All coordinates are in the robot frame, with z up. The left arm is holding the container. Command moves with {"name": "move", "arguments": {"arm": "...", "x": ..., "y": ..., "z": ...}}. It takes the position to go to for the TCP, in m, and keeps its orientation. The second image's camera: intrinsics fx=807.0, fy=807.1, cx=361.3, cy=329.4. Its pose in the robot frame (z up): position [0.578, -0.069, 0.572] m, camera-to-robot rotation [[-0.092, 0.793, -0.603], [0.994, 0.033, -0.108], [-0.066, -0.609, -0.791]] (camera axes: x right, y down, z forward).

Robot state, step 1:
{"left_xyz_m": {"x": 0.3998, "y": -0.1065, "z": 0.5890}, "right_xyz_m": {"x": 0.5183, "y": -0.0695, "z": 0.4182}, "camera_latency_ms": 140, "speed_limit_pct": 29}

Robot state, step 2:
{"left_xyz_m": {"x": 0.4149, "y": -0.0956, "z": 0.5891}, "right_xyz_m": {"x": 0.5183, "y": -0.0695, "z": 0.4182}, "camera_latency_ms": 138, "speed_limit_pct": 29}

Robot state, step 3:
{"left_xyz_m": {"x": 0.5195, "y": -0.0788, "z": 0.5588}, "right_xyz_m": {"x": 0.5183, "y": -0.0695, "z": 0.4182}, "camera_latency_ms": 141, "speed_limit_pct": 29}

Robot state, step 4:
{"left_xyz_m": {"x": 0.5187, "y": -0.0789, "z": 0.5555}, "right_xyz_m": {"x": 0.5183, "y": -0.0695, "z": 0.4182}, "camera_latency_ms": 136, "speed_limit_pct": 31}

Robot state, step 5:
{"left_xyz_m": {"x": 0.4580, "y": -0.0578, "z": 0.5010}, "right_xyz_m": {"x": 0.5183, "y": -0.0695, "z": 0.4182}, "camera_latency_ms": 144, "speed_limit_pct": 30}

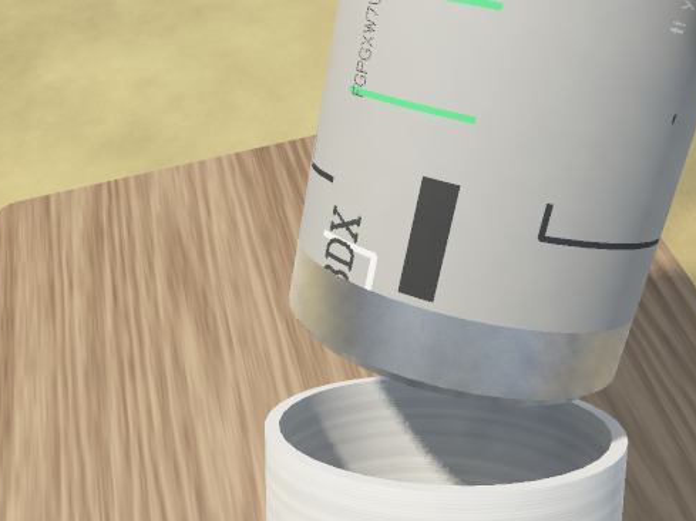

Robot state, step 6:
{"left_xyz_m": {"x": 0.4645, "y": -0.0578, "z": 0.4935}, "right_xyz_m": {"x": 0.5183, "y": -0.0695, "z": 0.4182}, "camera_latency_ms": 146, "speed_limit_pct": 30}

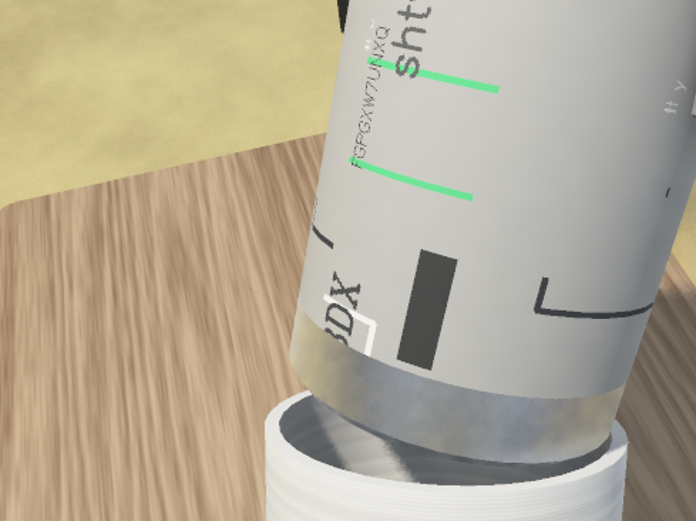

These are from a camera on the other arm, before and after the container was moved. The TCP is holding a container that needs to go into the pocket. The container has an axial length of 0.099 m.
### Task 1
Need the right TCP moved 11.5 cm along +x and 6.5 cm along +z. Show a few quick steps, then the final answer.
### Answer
Now at {"x": 0.5183, "y": -0.0695, "z": 0.4182}
Move by {"x": 0.1150, "y": 0.0000, "z": 0.0650}
x: 0.5183 + 0.1150 = 0.6333
y: -0.0695 + 0.0000 = -0.0695
z: 0.4182 + 0.0650 = 0.4832
Final answer: {"name": "move", "arguments": {"arm": "right", "x": 0.6333, "y": -0.0695, "z": 0.4832}}
